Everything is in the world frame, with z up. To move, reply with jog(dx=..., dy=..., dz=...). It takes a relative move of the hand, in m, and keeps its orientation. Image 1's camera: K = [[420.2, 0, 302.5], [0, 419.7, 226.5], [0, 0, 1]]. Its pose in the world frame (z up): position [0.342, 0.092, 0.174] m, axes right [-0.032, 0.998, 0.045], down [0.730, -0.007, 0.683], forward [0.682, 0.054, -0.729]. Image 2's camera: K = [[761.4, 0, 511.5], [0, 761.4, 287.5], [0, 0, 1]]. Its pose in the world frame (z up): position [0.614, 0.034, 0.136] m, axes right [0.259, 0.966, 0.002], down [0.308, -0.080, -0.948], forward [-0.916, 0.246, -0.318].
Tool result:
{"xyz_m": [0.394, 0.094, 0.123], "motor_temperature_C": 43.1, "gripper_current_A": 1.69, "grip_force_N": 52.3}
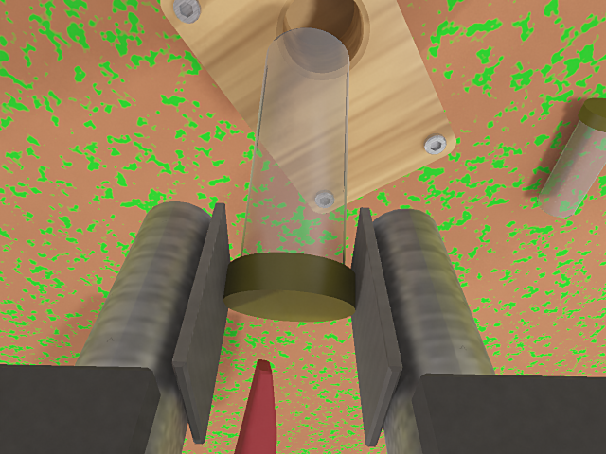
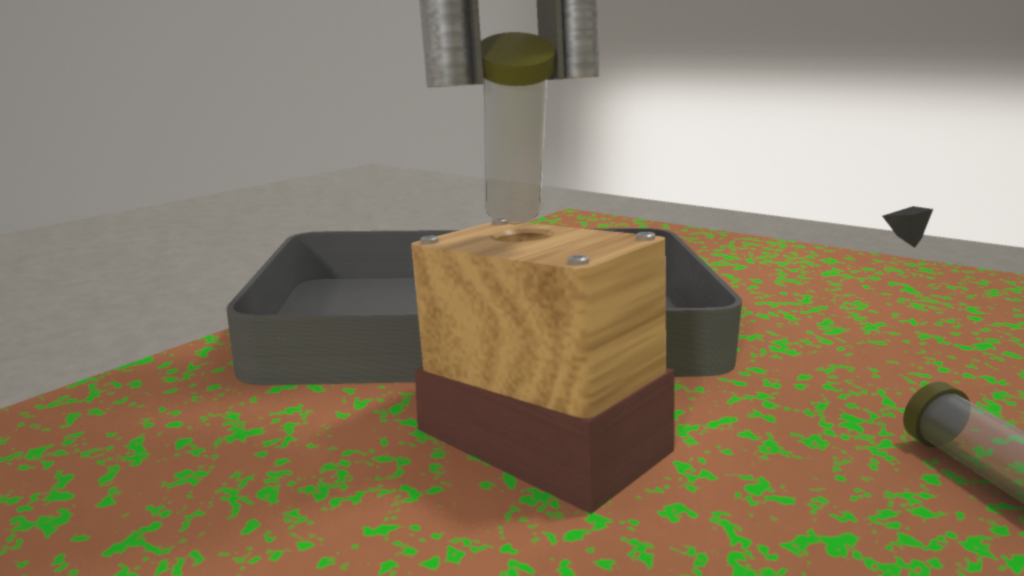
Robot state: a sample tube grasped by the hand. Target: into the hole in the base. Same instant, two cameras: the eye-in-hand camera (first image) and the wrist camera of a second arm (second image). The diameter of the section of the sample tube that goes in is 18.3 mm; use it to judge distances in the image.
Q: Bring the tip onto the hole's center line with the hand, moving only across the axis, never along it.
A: jog(dx=-0.003, dy=0.004, dz=0.000)
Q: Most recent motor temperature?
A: 43.1 C
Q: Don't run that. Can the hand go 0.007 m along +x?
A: jog(dx=0.007, dy=0.000, dz=0.000)
